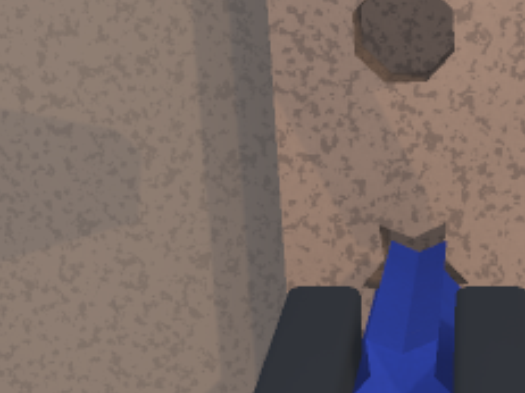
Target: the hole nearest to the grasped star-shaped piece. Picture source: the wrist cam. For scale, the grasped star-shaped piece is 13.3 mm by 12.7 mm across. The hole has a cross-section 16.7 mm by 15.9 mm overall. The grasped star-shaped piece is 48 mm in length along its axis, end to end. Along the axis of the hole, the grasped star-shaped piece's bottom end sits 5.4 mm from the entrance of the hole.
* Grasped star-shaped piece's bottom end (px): (419, 276)
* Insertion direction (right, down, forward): [0.00, -0.22, 0.98]
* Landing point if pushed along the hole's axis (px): (420, 267)
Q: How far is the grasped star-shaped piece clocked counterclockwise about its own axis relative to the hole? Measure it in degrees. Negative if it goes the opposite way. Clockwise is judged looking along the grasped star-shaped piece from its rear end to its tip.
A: -2
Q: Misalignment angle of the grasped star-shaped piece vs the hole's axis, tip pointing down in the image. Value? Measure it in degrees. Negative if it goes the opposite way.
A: 0
